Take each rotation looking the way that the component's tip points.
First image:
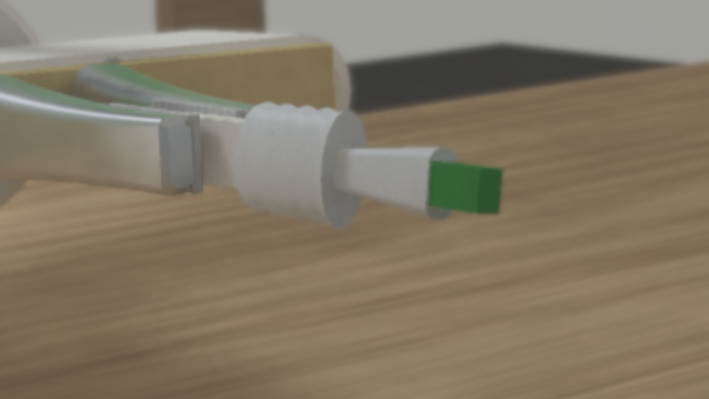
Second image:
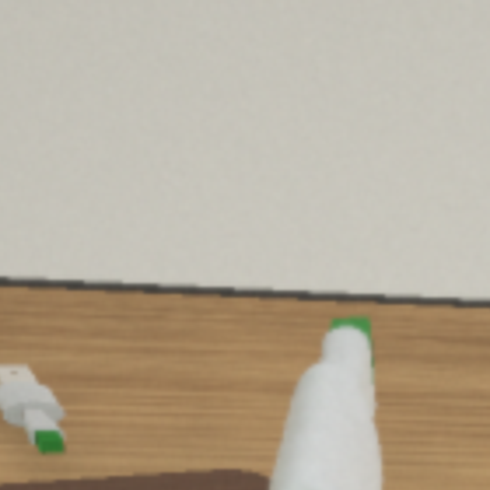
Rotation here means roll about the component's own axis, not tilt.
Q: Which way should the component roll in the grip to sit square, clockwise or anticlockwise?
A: Clockwise

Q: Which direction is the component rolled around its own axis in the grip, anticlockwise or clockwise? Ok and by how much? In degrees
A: Anticlockwise, 8 degrees
